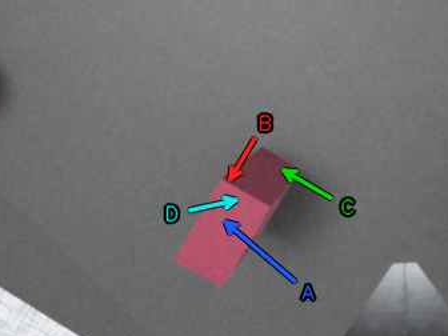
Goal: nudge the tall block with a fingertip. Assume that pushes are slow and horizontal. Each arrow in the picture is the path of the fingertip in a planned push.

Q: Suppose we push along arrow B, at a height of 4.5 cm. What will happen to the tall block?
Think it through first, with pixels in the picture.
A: The push goes from (254, 139) to (230, 178).
In the picture, it goes mostly down.
The center of mass is at (244, 209). Projected to the push's height, it's at (239, 214).
The push's line passes left of the center of mass.
Pushing down, left of the center of mass, turns it counterclockwise.
Answer: It slides, and turns counterclockwise by about 20° (seen from above).
